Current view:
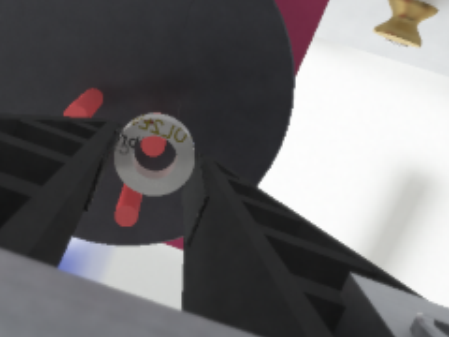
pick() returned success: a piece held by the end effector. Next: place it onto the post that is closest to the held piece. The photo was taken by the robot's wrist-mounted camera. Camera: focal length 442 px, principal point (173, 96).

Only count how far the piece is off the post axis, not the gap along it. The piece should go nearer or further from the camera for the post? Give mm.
Further, 0.8 mm.

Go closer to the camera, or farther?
Farther.

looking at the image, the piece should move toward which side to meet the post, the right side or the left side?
the left side

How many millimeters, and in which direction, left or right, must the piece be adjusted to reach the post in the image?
0.8 mm, left

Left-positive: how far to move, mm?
0.8 mm
